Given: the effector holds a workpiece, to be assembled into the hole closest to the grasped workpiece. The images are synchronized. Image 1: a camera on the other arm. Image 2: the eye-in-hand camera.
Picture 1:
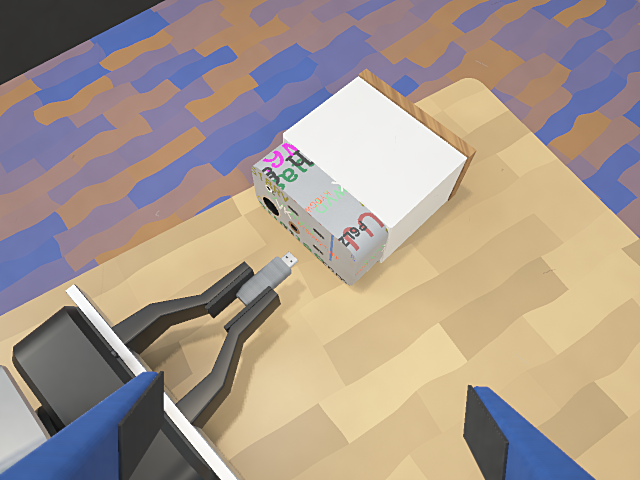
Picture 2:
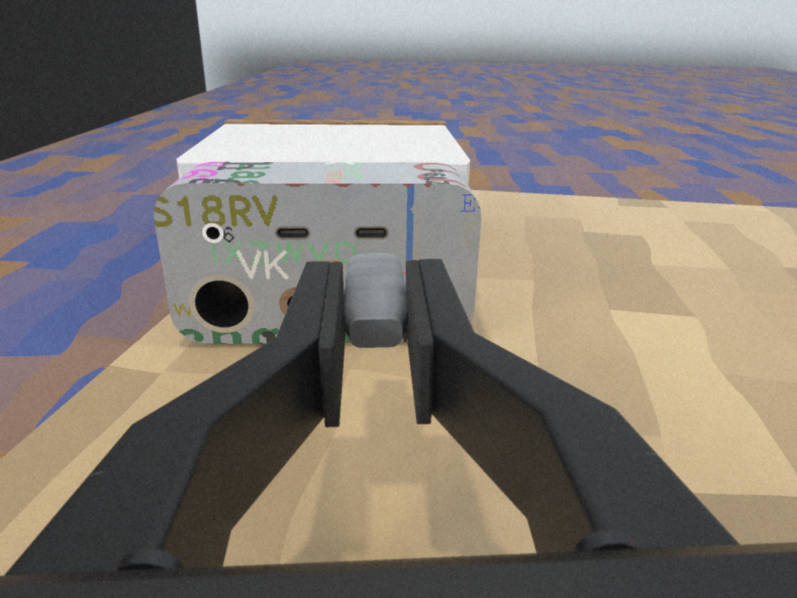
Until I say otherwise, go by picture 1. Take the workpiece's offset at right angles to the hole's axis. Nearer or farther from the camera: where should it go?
farther
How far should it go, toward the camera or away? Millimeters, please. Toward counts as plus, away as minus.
-1 mm
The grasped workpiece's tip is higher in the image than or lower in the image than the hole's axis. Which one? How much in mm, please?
0 mm
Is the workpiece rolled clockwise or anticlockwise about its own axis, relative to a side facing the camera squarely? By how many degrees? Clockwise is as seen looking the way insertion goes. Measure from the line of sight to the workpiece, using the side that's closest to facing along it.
Can't tell exactly from this view: probably between 1 degree clockwise and 31 degrees anticlockwise. I'd look again from closer, or from another side.
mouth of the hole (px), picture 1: [318, 233]
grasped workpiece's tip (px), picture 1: [293, 256]
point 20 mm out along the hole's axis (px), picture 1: [293, 255]
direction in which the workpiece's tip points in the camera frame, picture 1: [0.71, -0.63, 0.33]
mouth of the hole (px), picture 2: [371, 232]
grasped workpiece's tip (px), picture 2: [374, 257]
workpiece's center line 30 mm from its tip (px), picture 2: [375, 314]
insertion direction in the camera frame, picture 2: [-0.05, -0.42, 0.91]
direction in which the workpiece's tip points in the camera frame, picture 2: [-0.05, -0.42, 0.91]
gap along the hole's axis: 20 mm
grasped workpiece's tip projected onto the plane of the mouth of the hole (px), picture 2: [373, 230]
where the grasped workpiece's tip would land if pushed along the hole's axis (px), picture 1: [319, 233]
